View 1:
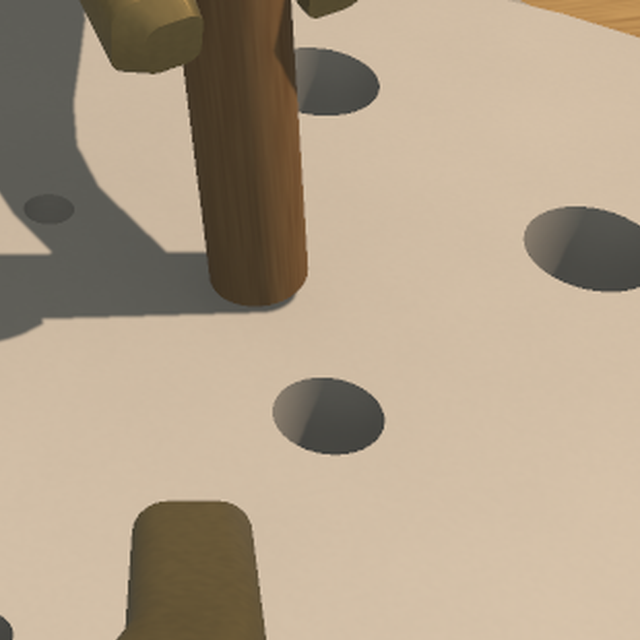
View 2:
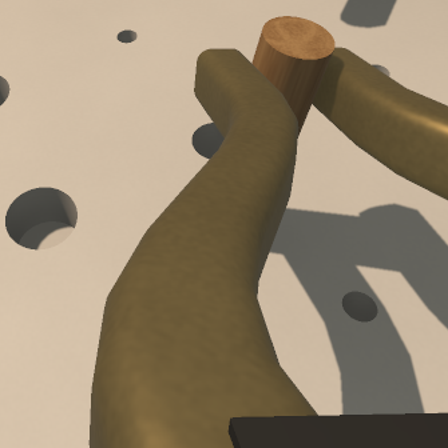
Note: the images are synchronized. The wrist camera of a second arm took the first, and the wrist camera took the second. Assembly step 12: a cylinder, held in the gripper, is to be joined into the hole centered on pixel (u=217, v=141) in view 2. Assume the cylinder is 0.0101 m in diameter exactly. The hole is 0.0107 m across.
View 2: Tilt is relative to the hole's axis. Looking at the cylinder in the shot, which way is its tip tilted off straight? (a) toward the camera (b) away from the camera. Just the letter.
a
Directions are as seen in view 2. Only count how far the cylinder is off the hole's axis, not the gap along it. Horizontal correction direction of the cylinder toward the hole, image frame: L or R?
L
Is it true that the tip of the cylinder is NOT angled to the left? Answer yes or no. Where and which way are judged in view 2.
no
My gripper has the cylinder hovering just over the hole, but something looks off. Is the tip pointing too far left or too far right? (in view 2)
Too far left.
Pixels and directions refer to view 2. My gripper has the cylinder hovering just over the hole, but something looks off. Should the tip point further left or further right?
Further right.
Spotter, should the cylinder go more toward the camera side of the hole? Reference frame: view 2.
No
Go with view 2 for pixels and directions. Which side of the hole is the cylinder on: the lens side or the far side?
the lens side
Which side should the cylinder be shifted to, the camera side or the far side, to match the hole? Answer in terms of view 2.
The far side, 20 mm.
